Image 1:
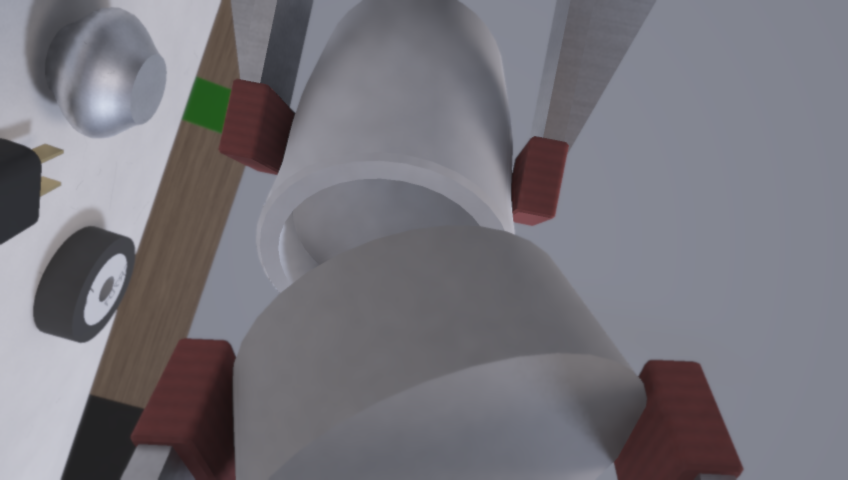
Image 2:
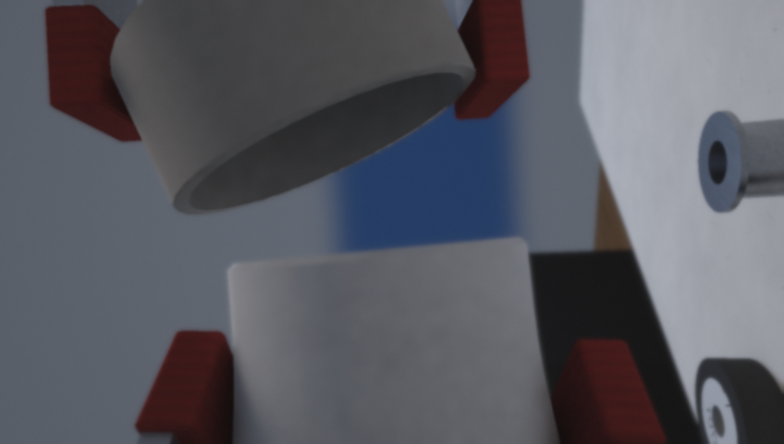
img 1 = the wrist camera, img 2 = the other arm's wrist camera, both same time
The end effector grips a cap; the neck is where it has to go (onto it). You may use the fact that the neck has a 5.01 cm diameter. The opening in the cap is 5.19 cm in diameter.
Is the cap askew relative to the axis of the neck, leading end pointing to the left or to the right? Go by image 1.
left

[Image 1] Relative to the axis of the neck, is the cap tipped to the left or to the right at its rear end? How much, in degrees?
right, 20°

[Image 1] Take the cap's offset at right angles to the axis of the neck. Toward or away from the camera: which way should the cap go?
Toward the camera

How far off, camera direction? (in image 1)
1.7 mm too far from the camera.

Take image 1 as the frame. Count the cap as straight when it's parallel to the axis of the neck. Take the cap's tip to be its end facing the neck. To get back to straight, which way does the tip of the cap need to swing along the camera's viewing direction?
Toward the camera

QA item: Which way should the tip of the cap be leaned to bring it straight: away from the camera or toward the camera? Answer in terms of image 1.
The tip should be leaned 3° toward the camera.
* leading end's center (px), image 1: x=412, y=357
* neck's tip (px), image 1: x=385, y=266
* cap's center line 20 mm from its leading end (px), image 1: x=453, y=471
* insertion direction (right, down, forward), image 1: [0.05, -0.67, 0.74]
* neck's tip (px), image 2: x=378, y=250
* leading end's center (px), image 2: x=332, y=148
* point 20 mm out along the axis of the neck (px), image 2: x=367, y=137
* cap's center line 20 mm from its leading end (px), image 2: x=285, y=48
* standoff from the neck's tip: 19.0 mm
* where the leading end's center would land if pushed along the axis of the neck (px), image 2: x=341, y=253
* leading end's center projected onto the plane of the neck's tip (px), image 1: x=419, y=276

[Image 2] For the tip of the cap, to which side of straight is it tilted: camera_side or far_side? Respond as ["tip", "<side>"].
["tip", "far_side"]

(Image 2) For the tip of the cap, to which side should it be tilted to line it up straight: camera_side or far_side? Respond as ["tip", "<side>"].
["tip", "camera_side"]

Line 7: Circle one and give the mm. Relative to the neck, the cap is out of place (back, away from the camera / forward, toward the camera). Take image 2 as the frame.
Back, away from the camera, 2.1 mm

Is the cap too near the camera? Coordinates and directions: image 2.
No
